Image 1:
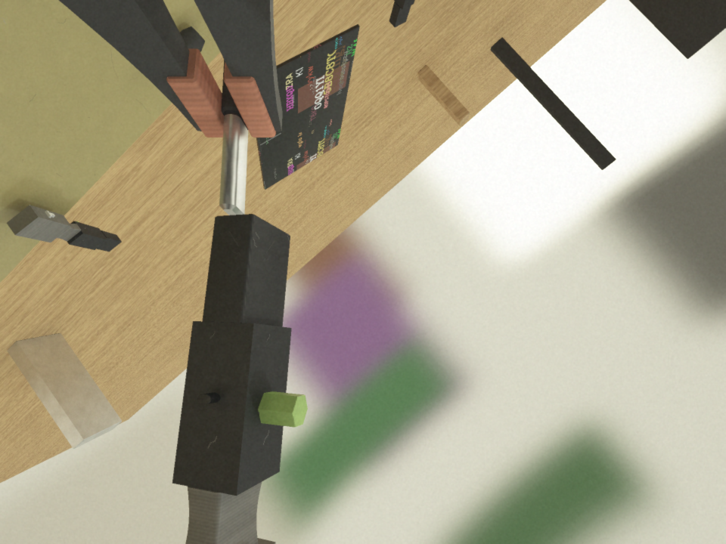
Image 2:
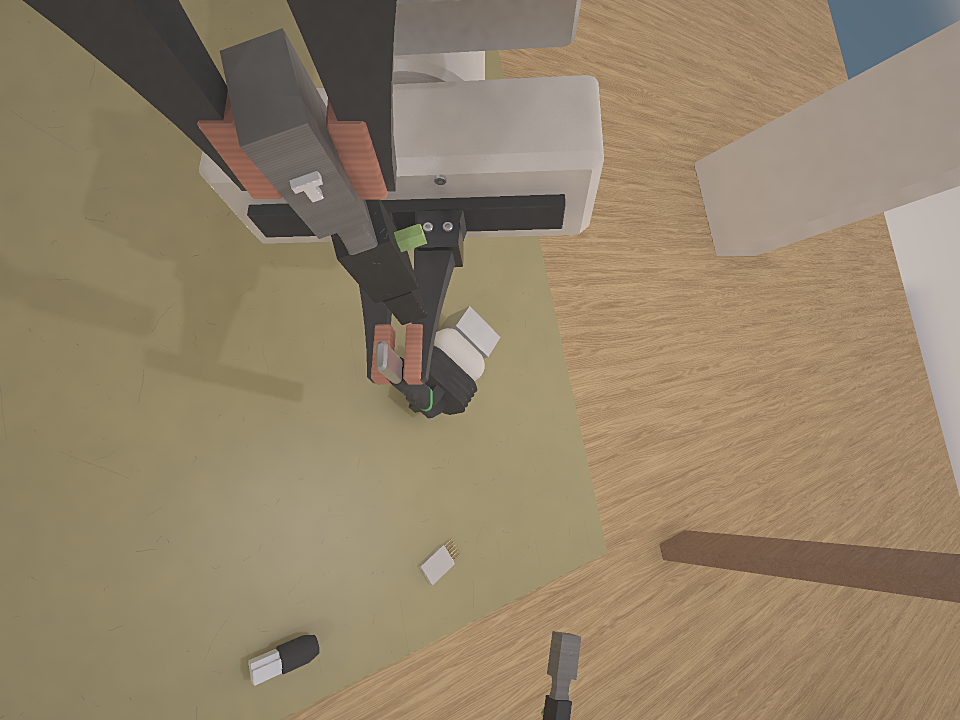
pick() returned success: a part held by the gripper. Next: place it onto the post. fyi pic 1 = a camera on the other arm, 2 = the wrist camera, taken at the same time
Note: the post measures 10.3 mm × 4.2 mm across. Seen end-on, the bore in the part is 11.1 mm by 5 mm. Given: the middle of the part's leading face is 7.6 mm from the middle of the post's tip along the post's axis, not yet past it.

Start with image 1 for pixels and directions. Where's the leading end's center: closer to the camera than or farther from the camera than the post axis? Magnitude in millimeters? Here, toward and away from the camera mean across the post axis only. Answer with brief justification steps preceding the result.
Image 1: leading end at [255, 226], post at [232, 214]
Image 2: leading end at [408, 301], post at [380, 355]
Let g be the gap along the axis, d the offset away from image 1's camera, and s the offset to the right in image 1
s ≈ 5.2 mm
In image 1 it looks 2.0 mm out along the axis: 0.96 g + 0.28 d - 0.01 s = 2.0
In image 2 it looks -19.1 mm across the axis (down is positive): 0.9 d - 0.44 s = -19.1
Solving: g = 7.6 mm, d = -18.7 mm
Answer: closer, 18.7 mm

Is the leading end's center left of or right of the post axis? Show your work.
Leading end at [255, 226], post at [232, 214]
Gap along the axis ≈ 7.6 mm
Pushed straight on, it lands at [256, 191]
Its miss has a component of 23.5 px right
Scale that way ≈ 4.51 px/mm
Offset = 23.5 / 4.51 = 5.2 mm
Answer: right

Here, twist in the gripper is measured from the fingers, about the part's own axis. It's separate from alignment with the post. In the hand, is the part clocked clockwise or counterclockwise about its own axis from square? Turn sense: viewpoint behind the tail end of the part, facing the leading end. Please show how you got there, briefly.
Across its leading end, its midline runs from [237, 226] to [274, 225]
Square in the fingers, that would run from [233, 225] to [276, 227]
So it's rolled about 18° counterclockwise
Answer: counterclockwise

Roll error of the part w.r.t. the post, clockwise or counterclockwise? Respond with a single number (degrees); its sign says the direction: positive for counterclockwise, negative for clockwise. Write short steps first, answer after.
Across its leading end, its midline runs from [237, 226] to [274, 225]
Matched to the post, that would run from [233, 224] to [276, 227]
So it's rolled about 18° counterclockwise
Answer: +18
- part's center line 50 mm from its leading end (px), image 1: [228, 481]
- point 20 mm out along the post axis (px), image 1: [228, 292]
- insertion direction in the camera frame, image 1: [0.00, -0.99, 0.15]
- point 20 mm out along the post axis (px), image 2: [363, 338]
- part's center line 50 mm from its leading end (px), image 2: [355, 223]
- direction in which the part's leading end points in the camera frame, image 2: [0.12, 0.26, 0.96]
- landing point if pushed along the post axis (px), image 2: [413, 308]

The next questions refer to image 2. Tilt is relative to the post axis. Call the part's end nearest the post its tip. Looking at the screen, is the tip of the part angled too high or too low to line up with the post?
Too low

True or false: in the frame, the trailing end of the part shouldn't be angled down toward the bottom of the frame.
False
